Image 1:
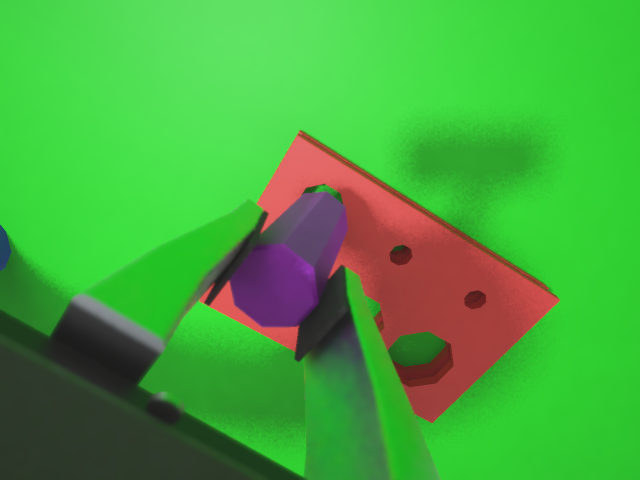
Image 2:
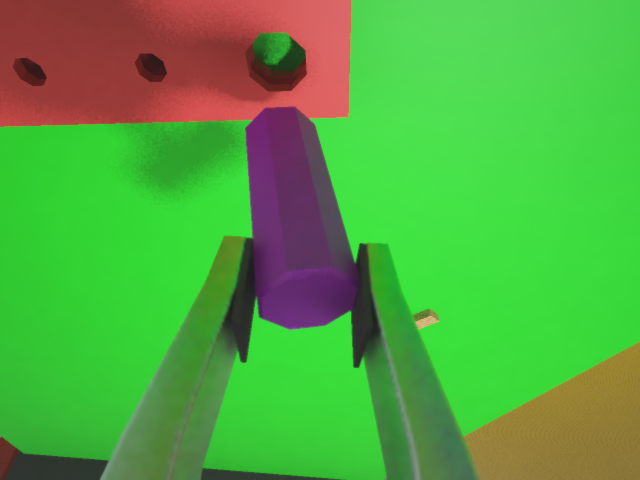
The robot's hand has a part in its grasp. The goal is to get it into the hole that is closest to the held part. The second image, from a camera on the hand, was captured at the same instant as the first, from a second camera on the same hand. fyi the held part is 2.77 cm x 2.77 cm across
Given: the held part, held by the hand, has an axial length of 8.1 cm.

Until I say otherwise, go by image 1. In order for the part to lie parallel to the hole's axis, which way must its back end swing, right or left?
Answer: right
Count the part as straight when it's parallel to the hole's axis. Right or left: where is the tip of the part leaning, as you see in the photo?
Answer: right
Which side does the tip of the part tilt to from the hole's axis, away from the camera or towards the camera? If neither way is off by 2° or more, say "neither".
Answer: away
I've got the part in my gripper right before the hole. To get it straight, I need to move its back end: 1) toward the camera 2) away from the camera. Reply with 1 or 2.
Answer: 2
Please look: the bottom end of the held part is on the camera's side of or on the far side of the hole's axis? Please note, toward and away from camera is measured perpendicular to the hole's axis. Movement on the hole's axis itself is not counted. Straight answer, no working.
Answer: camera's side
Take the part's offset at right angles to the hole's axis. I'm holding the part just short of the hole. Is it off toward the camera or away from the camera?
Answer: It's off toward the camera.
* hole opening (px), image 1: (320, 207)
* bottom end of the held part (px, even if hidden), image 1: (319, 219)
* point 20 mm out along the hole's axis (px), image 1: (319, 218)
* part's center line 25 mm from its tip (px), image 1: (308, 234)
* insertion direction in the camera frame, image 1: [0.05, -0.38, 0.92]
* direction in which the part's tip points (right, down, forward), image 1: [0.20, -0.29, 0.93]
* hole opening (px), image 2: (276, 63)
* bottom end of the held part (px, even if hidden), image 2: (280, 136)
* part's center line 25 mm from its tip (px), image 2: (287, 175)
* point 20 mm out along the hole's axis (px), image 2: (272, 84)
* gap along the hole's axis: 47.0 mm
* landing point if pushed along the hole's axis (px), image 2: (288, 80)
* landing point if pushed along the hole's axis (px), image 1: (321, 191)
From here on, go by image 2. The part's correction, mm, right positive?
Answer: -6.8 mm
